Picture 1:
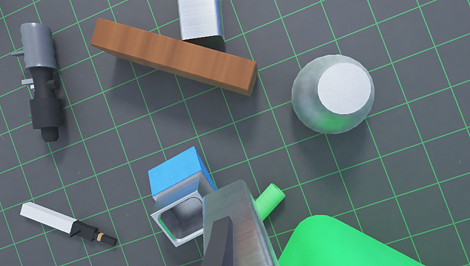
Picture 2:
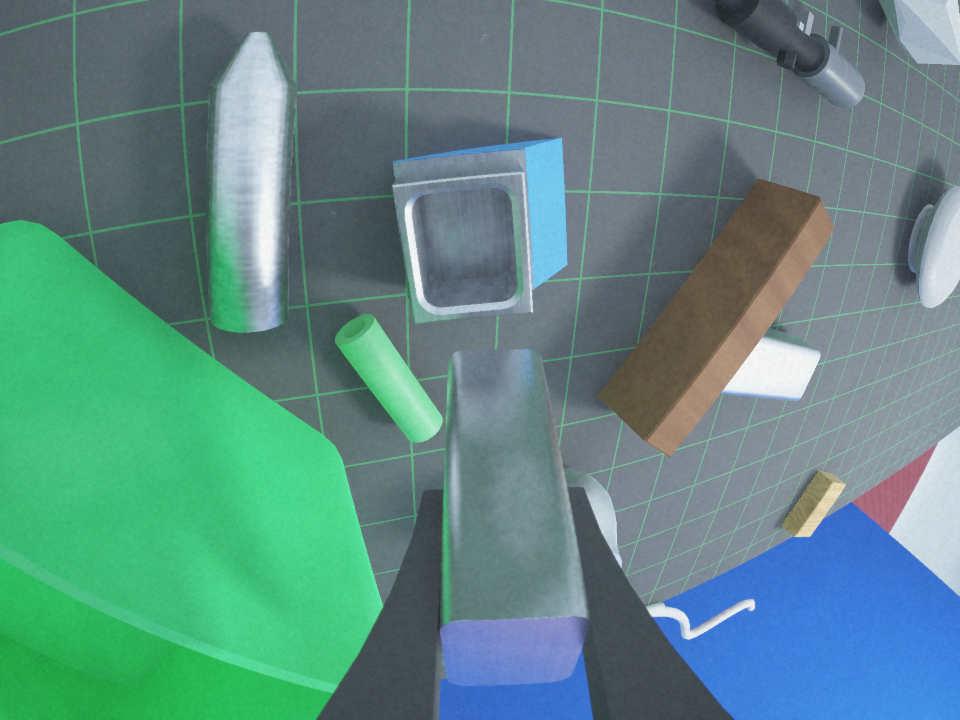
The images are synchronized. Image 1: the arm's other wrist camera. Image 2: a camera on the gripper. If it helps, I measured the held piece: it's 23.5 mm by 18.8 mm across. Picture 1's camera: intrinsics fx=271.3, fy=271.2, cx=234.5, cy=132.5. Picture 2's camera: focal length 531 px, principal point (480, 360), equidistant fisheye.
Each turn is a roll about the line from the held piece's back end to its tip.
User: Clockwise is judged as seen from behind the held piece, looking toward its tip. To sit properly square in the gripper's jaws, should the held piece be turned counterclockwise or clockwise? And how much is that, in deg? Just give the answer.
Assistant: 0.0°

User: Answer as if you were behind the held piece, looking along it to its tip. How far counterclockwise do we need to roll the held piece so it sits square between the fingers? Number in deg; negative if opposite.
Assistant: 0.0
